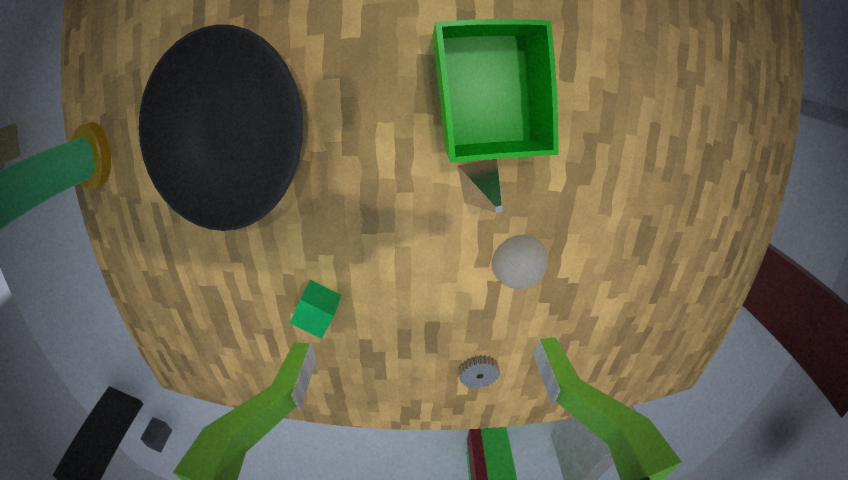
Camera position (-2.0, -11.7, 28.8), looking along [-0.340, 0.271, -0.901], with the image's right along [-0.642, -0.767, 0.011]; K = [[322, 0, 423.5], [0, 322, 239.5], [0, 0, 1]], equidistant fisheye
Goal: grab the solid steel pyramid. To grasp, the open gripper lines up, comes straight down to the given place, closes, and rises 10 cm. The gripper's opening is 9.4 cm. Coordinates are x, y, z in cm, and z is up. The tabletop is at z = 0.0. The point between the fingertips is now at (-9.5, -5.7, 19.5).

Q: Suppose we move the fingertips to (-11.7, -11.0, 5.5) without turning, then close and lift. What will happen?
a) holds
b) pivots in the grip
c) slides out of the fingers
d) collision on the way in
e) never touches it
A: a

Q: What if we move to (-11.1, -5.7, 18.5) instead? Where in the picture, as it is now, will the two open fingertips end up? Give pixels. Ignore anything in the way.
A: (345, 358) and (545, 351)

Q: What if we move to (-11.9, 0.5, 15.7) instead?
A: (300, 371) and (448, 375)
